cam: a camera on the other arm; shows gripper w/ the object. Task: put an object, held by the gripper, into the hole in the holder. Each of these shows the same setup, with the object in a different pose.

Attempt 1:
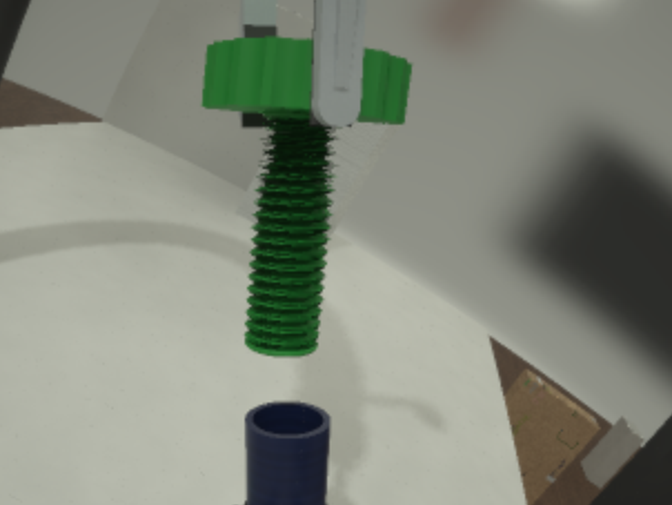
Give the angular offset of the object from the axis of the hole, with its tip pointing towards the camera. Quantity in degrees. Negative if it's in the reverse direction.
0
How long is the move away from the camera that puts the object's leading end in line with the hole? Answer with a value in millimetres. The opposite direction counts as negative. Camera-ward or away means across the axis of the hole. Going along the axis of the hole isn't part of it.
3.1
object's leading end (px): (280, 345)
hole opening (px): (287, 418)
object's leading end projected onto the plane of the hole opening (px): (279, 423)
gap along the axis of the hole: 23.0 mm

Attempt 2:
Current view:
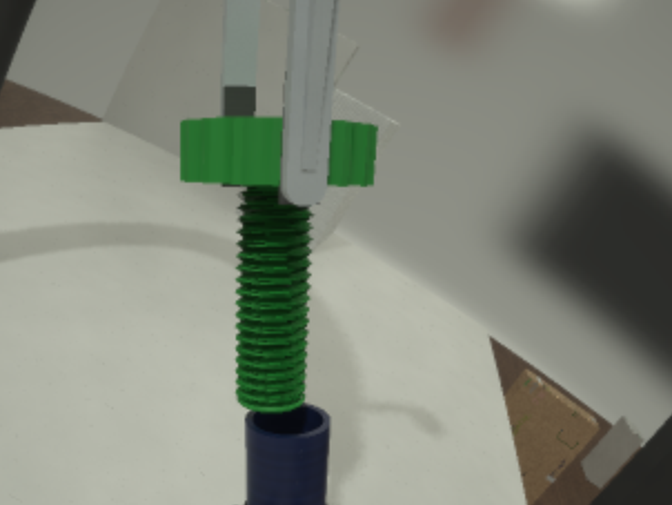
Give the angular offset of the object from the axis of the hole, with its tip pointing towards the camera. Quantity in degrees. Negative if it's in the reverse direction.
1
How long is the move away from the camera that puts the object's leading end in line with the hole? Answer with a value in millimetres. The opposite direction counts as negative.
-0.4
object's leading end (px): (270, 399)
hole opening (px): (287, 418)
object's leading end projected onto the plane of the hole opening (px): (270, 417)
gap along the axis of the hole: 5.7 mm

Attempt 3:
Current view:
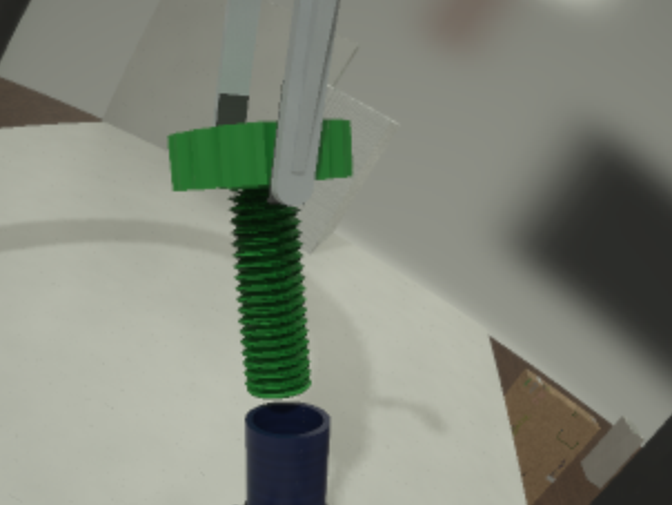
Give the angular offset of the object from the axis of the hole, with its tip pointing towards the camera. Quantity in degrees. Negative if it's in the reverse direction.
2
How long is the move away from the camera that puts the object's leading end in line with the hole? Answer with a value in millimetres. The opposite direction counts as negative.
-11.4
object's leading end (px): (278, 387)
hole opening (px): (287, 418)
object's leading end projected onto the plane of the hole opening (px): (278, 402)
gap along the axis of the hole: 4.7 mm

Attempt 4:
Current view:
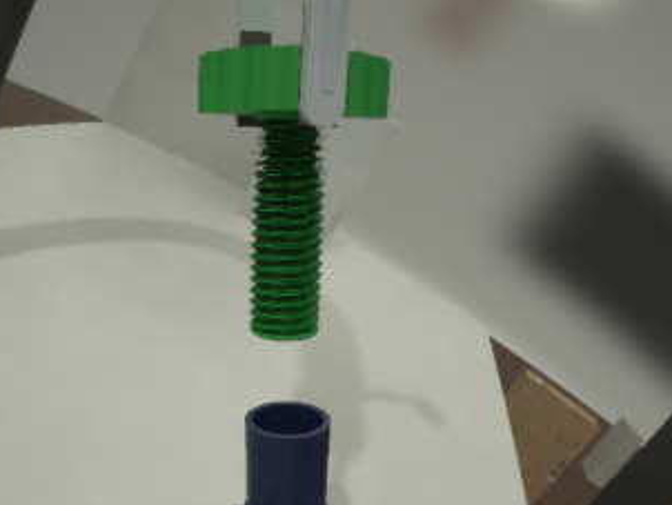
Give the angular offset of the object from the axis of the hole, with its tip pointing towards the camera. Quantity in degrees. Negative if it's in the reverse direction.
0
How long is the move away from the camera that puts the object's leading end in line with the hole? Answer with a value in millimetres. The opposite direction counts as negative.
-9.0
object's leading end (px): (284, 331)
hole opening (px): (287, 418)
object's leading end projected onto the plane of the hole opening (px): (282, 405)
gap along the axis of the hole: 23.2 mm

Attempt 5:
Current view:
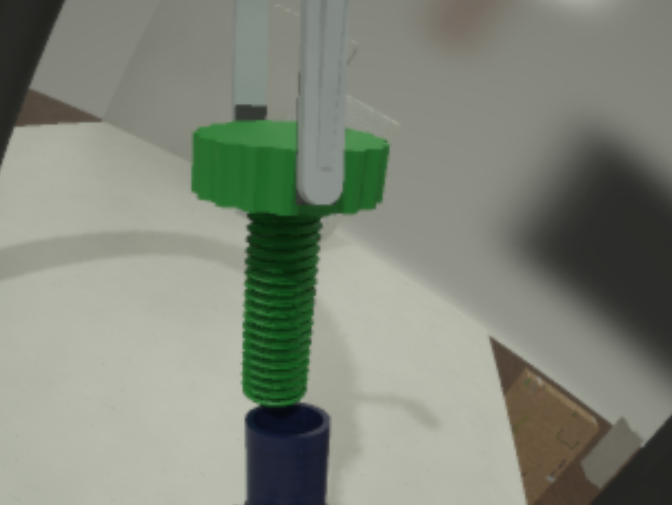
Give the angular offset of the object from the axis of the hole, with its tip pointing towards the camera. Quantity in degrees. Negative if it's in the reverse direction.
-9
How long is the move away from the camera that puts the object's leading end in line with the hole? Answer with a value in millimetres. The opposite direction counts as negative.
-12.3
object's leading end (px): (274, 390)
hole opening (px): (287, 418)
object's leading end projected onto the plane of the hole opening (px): (274, 400)
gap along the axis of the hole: 3.5 mm

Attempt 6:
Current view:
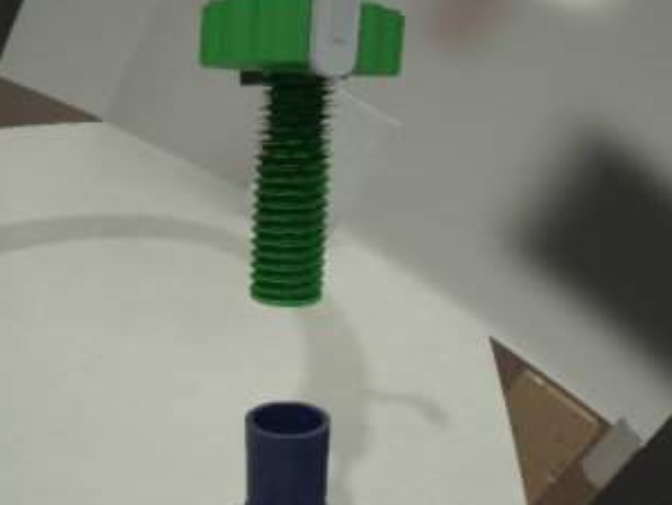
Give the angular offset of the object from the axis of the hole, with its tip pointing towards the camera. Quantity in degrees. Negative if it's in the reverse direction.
-2
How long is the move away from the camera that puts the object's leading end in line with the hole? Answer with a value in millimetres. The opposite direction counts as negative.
-3.5
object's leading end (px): (285, 296)
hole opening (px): (287, 418)
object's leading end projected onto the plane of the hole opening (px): (282, 413)
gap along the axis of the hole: 34.8 mm

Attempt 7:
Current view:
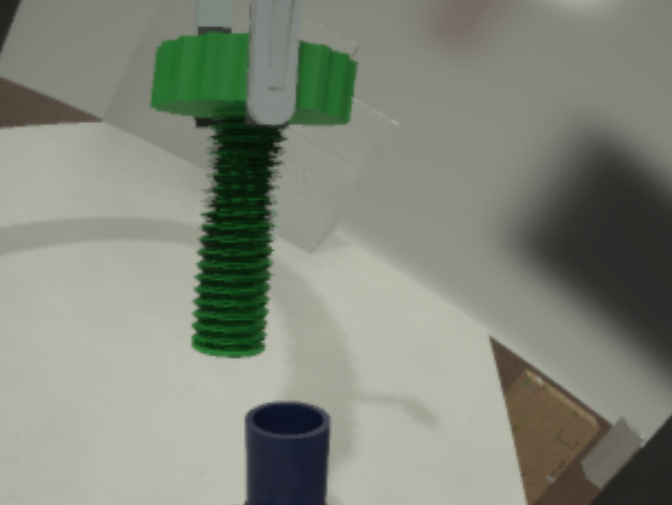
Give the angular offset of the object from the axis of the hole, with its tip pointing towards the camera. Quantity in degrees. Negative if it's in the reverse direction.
4
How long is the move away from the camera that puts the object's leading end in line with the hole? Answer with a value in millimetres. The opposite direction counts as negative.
4.9
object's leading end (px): (227, 348)
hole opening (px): (287, 418)
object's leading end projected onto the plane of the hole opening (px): (229, 426)
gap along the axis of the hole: 23.1 mm

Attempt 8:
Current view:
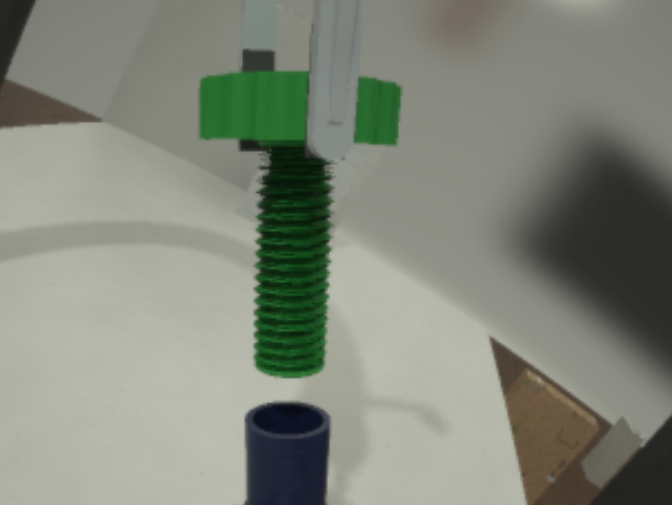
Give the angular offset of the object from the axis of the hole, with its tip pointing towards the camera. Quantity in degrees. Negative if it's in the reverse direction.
0
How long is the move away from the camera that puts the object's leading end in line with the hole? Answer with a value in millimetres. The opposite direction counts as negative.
0.0
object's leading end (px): (289, 365)
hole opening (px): (287, 418)
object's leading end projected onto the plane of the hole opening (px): (287, 418)
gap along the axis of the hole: 16.2 mm
